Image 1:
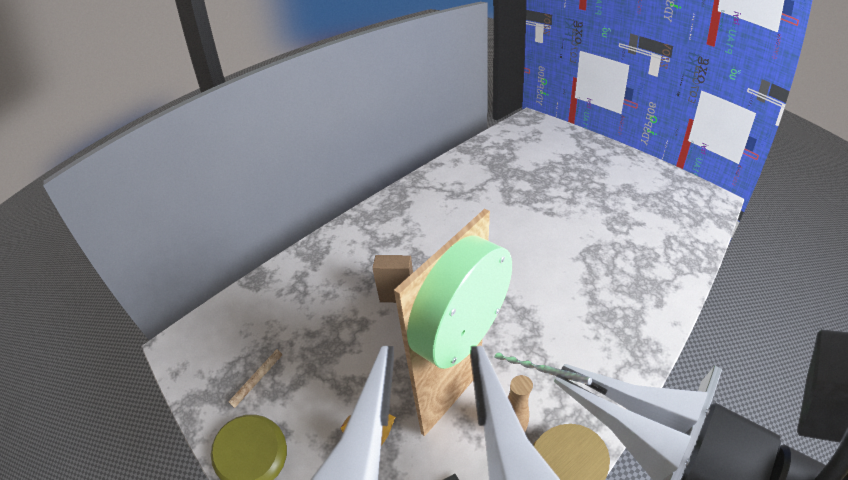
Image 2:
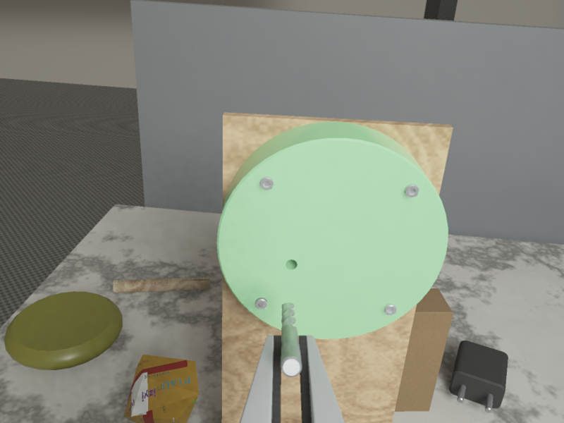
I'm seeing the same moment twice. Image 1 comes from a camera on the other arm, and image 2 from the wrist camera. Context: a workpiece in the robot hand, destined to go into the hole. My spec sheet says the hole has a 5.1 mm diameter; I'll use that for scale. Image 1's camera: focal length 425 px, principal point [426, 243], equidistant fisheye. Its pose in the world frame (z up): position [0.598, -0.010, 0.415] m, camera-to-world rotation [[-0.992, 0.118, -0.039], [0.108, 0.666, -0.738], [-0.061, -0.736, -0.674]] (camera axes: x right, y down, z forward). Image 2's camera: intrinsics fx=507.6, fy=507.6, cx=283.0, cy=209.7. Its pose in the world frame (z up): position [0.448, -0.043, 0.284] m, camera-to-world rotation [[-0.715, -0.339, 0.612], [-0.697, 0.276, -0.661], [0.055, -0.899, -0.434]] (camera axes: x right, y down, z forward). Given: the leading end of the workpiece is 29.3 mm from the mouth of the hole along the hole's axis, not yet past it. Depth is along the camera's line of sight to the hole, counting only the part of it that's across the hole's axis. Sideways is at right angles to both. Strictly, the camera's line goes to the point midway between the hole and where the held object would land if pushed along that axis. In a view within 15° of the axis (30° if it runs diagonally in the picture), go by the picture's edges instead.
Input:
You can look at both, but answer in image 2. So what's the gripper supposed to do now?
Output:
Tilt the workpiece's back end 25 deg further from the camera, pivoting on its leading end. Move the workpiece 2 mm to the right. Then push it straight in.
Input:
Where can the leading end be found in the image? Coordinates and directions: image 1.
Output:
[496, 355]
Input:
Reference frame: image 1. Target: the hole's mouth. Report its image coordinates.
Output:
[462, 333]
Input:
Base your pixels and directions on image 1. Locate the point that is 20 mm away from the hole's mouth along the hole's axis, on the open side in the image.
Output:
[486, 346]
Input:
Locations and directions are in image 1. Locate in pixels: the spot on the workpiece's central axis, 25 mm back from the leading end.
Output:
[525, 363]
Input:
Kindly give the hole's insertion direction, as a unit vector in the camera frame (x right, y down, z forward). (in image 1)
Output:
[-0.77, -0.39, 0.50]
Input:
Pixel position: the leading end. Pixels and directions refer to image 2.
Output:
[287, 306]
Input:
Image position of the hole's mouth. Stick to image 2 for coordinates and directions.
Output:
[291, 264]
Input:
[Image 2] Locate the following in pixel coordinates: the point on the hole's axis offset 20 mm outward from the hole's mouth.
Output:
[292, 292]
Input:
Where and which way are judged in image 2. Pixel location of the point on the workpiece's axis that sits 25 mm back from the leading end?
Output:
[288, 321]
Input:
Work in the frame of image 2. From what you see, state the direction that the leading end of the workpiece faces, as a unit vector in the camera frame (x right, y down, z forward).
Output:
[0.00, -0.01, 1.00]
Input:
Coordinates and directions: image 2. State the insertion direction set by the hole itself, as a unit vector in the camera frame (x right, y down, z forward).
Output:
[0.00, -0.43, 0.90]
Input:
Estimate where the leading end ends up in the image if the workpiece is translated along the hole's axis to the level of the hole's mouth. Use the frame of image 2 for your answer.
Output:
[287, 264]
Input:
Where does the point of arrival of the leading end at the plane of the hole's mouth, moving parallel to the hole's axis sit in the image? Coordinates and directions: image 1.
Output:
[461, 334]
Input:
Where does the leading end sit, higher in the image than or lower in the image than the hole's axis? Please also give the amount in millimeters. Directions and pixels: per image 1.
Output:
1 mm lower
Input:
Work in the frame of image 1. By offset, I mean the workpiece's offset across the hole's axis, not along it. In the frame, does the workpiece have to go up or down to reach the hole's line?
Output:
It has to go up in the frame.
